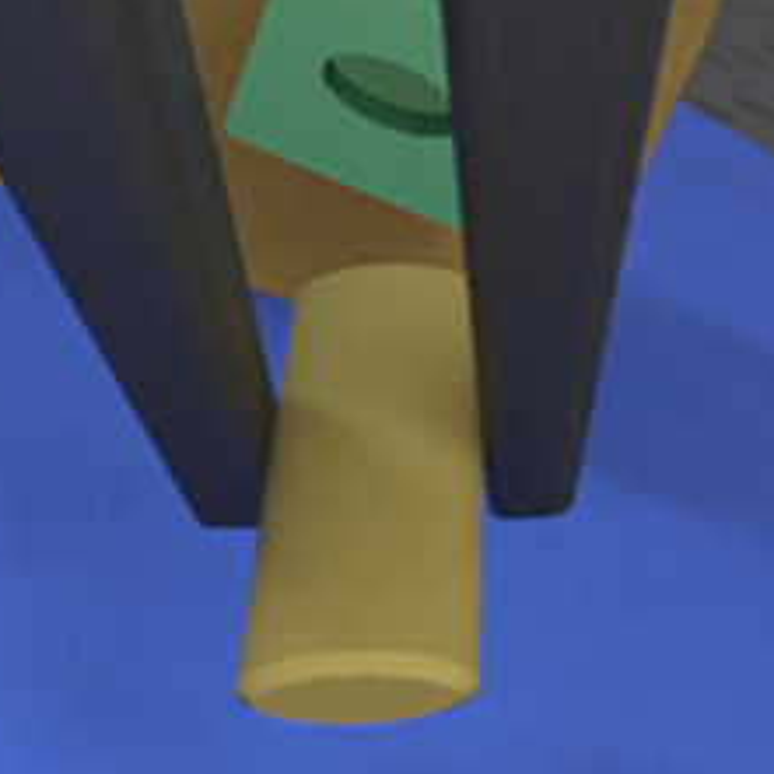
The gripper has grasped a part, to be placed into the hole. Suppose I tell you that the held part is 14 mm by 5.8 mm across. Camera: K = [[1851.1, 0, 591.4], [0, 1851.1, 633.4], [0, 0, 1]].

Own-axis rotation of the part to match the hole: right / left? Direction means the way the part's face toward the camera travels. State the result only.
Right

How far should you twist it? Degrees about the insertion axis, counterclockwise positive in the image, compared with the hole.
-26.1

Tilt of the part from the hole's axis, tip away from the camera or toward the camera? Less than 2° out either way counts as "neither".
Toward

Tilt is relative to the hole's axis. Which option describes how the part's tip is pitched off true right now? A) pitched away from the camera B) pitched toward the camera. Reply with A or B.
B

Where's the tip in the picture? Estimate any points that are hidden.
[390, 292]

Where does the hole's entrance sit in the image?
[392, 96]

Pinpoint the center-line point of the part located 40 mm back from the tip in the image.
[358, 666]

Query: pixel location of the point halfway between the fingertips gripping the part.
[387, 484]

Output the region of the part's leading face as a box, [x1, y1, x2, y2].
[309, 269, 470, 315]

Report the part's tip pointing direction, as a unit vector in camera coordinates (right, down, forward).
[-0.04, -0.68, 0.74]

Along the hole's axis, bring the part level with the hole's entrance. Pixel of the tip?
[413, 104]

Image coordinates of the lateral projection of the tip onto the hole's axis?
[362, 282]
